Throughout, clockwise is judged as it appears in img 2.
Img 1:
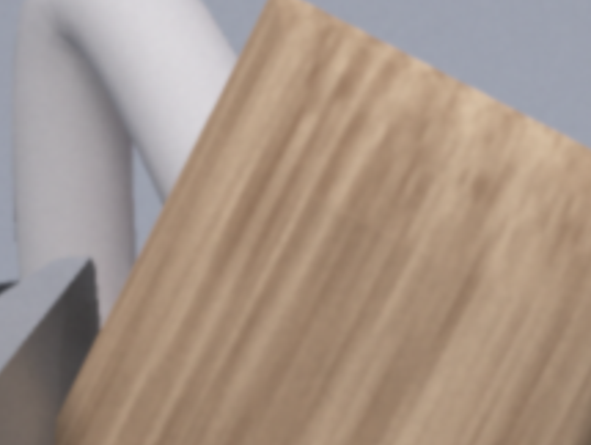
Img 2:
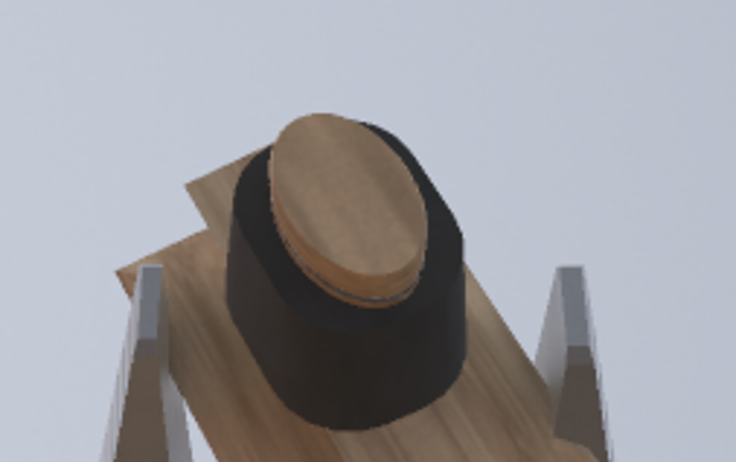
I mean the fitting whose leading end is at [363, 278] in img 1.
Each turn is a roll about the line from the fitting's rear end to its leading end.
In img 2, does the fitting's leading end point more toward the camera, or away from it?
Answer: Toward

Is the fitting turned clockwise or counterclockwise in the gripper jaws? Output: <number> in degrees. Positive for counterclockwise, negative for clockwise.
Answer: 28

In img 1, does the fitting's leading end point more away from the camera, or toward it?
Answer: Away

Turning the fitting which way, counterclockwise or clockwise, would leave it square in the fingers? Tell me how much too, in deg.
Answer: 28° clockwise
